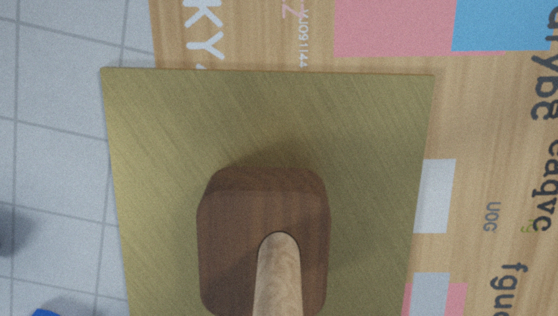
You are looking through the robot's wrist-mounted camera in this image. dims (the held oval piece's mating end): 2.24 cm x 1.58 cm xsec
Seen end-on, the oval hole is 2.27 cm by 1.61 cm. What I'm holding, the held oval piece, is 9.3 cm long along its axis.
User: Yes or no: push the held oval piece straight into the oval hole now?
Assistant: Yes. It's lined up and straight, so slide it straight in.
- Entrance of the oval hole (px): (278, 257)
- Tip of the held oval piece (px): (278, 257)
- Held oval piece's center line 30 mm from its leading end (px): (278, 310)
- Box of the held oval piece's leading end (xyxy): [258, 232, 299, 281]
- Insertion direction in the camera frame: [0.01, -0.35, 0.94]
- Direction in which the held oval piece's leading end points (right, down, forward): [0.00, -0.35, 0.94]
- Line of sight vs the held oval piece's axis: 33°
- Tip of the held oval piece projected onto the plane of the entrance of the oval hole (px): (278, 257)
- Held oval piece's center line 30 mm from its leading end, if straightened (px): (277, 310)
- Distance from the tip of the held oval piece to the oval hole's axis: 0.00 cm
